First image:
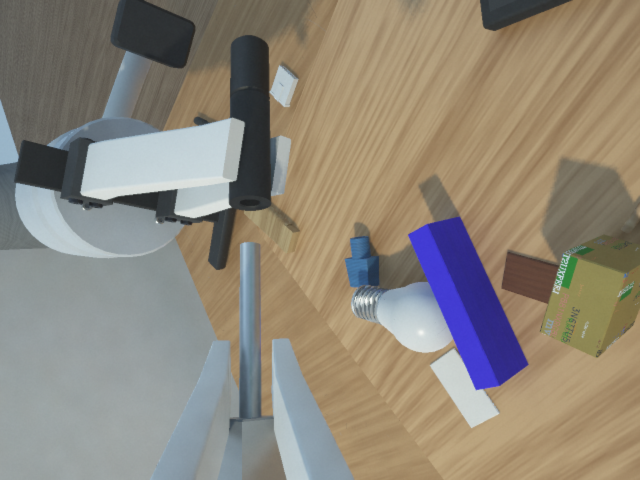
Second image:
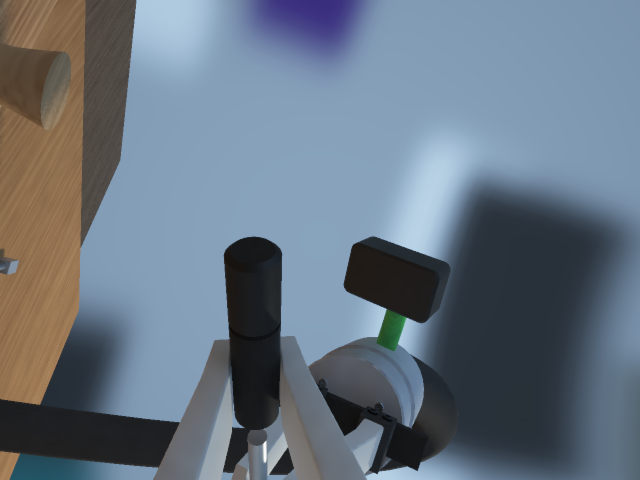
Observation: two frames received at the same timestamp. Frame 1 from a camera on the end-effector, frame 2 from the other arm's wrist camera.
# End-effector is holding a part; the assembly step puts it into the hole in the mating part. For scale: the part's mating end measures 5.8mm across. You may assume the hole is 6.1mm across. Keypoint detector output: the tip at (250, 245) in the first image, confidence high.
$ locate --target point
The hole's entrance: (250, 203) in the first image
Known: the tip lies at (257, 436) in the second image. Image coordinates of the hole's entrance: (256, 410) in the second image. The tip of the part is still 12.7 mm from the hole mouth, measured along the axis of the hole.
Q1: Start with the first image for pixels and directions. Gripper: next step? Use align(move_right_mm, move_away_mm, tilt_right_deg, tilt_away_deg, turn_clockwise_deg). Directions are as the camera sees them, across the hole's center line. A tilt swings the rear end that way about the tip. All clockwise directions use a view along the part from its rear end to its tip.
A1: align(0.0, 0.0, 0, 0, 0)
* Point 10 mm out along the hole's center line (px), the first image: (250, 235)
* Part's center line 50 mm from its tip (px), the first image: (250, 432)
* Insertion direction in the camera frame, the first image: [-0.04, -0.96, 0.29]
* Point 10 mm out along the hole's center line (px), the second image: (257, 431)
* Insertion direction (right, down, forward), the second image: [0.06, -0.82, -0.57]
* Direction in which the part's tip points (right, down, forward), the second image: [0.06, -0.82, -0.57]
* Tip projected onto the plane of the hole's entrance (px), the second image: (256, 410)
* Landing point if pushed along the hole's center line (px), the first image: (250, 203)
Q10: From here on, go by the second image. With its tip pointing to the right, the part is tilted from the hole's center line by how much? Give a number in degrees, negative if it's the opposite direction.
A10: -0.1
